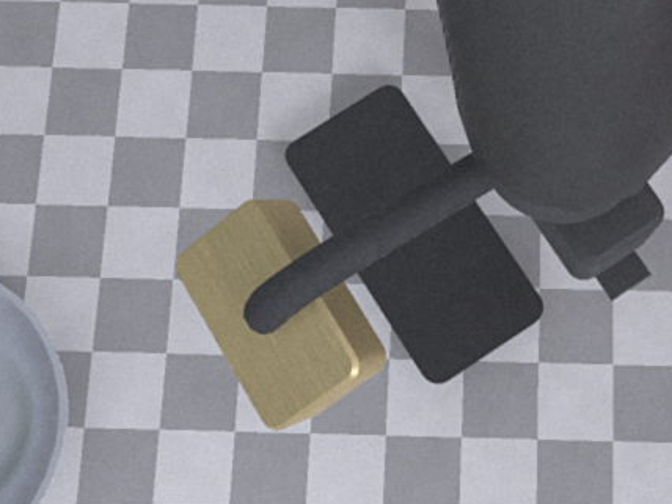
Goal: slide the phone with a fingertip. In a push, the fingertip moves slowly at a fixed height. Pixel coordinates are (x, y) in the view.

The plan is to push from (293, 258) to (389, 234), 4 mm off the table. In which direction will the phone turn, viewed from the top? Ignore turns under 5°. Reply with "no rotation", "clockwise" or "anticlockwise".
no rotation
